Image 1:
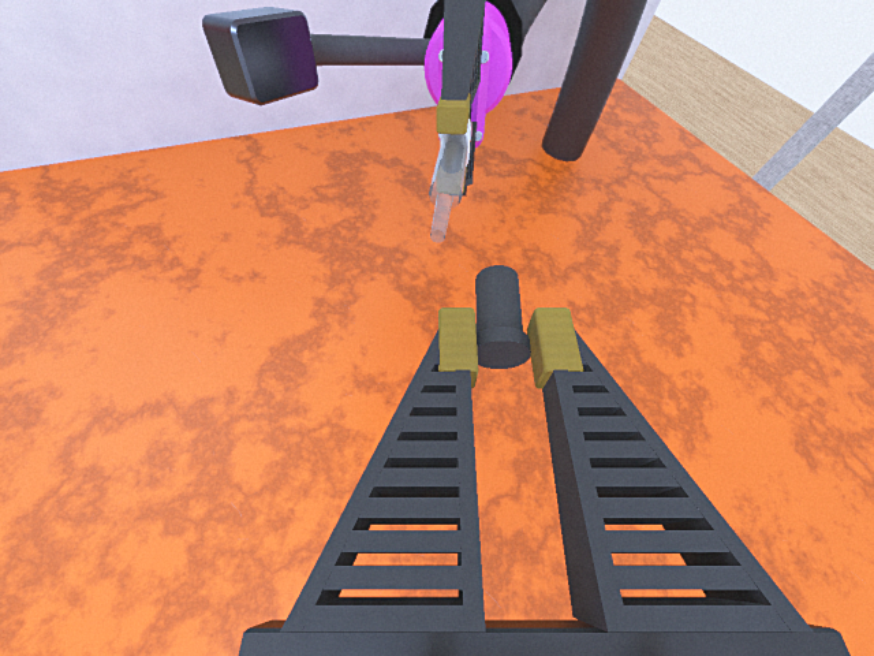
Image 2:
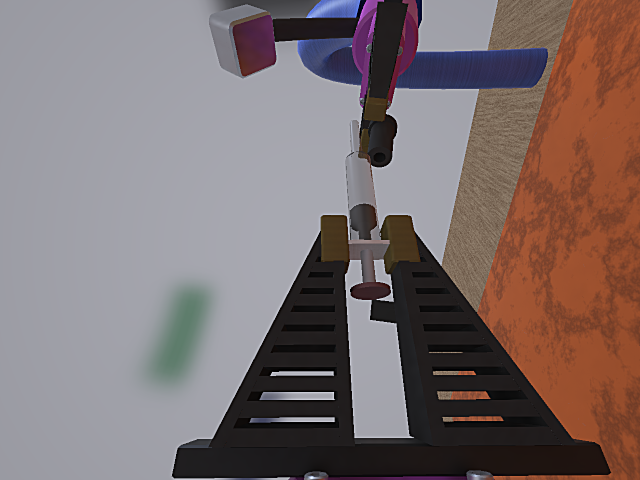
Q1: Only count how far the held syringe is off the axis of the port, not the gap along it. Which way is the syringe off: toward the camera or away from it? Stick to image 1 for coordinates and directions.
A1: Toward the camera, 16 mm.

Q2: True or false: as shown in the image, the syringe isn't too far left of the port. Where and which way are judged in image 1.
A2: False

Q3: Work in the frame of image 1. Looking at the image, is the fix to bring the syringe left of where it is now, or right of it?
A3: The fix is to bring it right.

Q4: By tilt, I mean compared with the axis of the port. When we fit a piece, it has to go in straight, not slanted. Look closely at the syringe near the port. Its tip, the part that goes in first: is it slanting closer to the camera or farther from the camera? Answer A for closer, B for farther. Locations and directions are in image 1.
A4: A

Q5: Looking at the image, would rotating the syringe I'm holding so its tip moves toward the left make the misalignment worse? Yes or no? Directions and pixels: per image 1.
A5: Yes
